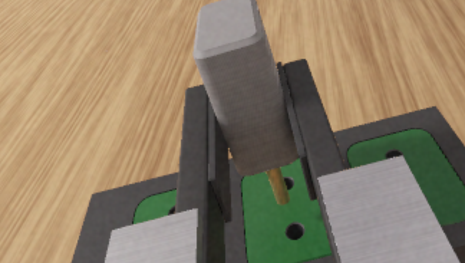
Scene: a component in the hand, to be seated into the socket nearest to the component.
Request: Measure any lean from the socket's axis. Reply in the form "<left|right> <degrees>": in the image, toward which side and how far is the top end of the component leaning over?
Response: left 2
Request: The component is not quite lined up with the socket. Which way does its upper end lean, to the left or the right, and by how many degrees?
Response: To the left, 2°
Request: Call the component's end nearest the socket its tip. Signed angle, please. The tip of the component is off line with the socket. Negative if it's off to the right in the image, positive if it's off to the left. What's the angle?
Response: -2°
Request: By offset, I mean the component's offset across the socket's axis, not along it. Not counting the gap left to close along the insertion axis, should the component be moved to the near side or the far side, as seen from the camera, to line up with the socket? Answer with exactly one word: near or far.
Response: near
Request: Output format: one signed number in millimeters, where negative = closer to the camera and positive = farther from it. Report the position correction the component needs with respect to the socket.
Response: -4.5
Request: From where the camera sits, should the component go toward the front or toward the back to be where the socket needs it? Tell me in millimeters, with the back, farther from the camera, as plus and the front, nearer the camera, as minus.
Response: -4.5 mm
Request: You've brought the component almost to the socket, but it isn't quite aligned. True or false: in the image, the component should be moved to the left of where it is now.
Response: False
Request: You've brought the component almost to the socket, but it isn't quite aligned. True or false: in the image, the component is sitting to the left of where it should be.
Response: True
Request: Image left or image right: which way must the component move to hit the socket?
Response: Image right
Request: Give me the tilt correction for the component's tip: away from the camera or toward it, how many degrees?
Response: Away from the camera, 4°
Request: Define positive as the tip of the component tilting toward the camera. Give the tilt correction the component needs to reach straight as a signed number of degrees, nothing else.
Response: -4
